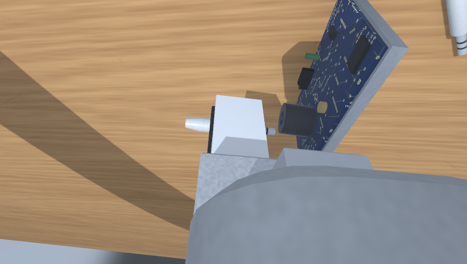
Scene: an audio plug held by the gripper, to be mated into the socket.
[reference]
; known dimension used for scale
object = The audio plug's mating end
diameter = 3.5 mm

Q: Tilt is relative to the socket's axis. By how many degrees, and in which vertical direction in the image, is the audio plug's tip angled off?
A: 2° up
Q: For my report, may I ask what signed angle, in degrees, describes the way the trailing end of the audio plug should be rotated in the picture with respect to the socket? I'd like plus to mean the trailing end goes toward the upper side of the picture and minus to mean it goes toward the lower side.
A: +2°
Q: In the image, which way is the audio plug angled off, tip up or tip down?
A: Tip up
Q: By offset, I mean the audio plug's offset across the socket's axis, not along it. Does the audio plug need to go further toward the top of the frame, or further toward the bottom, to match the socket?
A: Further toward the top
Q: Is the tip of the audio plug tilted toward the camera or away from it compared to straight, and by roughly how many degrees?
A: Away from the camera, 7°
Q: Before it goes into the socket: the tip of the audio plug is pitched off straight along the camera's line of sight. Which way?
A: Away from the lens
